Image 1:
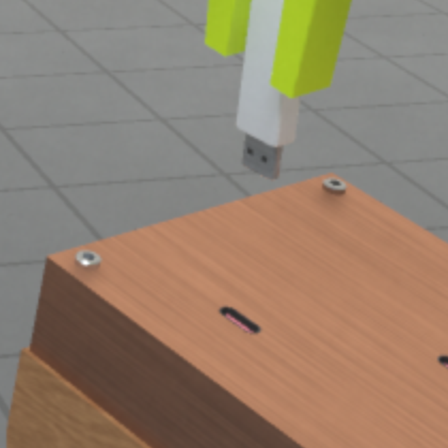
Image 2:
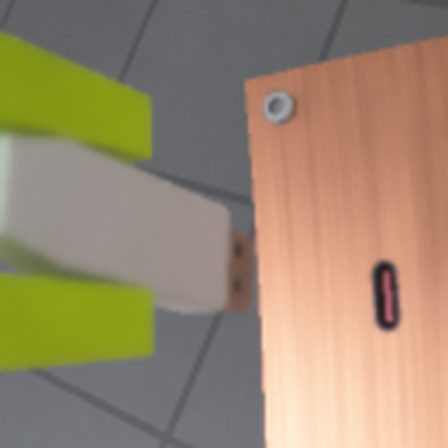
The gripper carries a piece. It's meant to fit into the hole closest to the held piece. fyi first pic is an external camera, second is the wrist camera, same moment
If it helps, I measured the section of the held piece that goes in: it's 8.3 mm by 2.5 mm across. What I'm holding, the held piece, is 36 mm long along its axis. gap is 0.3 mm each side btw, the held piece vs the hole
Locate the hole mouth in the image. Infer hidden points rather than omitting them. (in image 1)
(239, 320)
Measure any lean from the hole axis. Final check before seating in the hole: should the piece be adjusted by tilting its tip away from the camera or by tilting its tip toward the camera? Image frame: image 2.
It should be adjusted by tilting its tip 3° away from the camera.
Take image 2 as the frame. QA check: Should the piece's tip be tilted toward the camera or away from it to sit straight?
The tip should be tilted 3° away from the camera.
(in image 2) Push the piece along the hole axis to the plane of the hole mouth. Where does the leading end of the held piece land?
(358, 297)
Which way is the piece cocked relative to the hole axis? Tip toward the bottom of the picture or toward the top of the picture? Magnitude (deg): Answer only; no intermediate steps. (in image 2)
5 degrees down
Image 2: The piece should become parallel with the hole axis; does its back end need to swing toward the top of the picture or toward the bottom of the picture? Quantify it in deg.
5 degrees down
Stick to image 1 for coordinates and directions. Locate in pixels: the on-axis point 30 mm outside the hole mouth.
(273, 177)
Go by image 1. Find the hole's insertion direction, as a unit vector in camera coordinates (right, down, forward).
[-0.16, 0.90, 0.40]
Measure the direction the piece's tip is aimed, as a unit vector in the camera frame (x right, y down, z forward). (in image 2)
[0.66, 0.09, 0.74]
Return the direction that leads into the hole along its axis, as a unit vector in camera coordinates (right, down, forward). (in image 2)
[0.64, 0.00, 0.76]
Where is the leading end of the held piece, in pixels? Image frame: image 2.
(243, 274)
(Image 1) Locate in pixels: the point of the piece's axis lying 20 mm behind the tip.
(273, 65)
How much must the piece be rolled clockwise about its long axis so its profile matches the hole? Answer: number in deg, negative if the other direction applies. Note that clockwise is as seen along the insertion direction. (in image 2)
-3
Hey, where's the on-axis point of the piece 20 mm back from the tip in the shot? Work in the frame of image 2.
(125, 232)
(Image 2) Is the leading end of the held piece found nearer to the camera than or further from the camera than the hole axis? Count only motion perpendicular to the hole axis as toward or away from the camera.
Further
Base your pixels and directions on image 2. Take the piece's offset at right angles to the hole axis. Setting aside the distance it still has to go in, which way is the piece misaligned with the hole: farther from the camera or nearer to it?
Farther
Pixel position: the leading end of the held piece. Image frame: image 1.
(260, 171)
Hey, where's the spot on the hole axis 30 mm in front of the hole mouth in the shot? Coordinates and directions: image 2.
(285, 273)
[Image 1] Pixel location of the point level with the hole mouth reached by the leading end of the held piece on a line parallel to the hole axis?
(224, 325)
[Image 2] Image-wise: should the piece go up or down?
Up
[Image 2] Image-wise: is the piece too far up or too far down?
Too far down
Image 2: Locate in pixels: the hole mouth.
(385, 295)
